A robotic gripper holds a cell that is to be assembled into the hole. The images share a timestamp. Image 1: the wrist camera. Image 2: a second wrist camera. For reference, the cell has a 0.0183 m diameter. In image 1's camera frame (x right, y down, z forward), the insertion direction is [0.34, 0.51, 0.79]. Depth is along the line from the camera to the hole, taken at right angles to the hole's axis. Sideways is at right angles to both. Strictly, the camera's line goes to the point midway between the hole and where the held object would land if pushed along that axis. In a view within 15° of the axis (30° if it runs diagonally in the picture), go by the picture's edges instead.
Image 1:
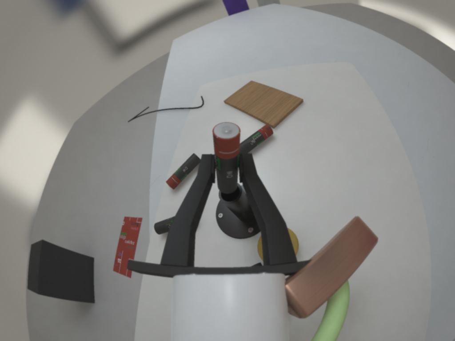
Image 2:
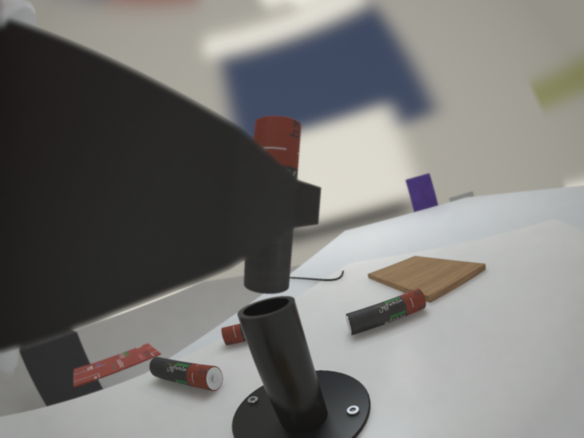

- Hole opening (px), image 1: (230, 192)
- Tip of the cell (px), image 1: (227, 185)
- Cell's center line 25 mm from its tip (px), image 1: (227, 168)
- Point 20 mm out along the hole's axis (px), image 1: (222, 182)
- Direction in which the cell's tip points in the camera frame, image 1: [0.01, 0.62, 0.79]
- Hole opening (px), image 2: (265, 306)
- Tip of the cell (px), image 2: (266, 286)
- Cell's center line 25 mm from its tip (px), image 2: (270, 224)
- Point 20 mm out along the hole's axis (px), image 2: (252, 258)
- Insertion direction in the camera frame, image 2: [0.25, 0.97, -0.04]
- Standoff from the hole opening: 7.5 mm
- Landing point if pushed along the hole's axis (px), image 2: (271, 303)
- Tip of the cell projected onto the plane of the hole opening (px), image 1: (230, 188)
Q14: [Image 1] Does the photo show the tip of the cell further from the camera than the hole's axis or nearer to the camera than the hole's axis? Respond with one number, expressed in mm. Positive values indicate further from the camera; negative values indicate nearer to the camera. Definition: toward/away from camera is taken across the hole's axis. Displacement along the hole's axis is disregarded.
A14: 3.1
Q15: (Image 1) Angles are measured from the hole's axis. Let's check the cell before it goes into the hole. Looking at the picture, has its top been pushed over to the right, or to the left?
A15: Right
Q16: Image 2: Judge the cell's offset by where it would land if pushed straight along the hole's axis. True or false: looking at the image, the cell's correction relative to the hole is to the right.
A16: False
